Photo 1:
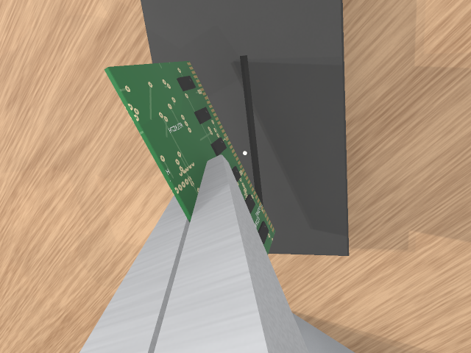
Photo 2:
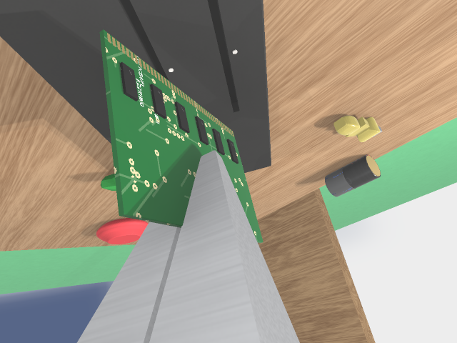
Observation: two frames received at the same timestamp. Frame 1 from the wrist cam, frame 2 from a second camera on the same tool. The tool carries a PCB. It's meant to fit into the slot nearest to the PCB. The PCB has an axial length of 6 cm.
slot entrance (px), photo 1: (254, 152)
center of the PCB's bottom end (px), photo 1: (233, 151)
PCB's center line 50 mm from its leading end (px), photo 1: (193, 191)
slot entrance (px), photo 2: (160, 72)
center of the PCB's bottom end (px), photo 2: (183, 94)
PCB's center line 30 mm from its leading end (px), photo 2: (197, 157)
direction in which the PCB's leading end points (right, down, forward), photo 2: [-0.23, -0.89, 0.39]
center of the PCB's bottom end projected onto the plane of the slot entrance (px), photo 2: (179, 74)
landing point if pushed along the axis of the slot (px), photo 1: (239, 145)

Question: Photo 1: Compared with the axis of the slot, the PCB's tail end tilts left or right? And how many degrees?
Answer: 0 degrees

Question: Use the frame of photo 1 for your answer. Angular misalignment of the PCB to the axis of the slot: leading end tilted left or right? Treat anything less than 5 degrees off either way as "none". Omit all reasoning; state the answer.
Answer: none

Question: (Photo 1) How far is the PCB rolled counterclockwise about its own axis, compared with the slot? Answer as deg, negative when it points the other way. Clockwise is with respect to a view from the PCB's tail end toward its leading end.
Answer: 20

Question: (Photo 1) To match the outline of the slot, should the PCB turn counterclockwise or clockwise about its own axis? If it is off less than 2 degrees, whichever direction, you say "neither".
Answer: clockwise

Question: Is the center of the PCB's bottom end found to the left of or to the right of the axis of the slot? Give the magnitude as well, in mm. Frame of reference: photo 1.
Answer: left, 7 mm

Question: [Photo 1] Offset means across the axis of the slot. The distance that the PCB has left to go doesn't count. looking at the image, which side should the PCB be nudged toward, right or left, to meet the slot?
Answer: right

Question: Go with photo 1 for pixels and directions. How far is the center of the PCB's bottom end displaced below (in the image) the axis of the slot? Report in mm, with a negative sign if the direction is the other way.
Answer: -3

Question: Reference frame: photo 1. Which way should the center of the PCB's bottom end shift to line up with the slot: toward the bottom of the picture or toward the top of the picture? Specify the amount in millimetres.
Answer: down, 3 mm

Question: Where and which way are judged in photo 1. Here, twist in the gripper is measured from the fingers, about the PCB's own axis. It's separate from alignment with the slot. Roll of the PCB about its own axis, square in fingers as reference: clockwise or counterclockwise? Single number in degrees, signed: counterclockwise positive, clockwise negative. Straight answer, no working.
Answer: -1

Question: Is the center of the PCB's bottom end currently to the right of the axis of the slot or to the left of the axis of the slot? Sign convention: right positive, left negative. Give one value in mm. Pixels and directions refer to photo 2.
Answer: 8

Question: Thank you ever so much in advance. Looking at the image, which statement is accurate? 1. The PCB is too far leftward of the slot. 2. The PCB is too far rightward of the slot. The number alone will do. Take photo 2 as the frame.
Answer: 2
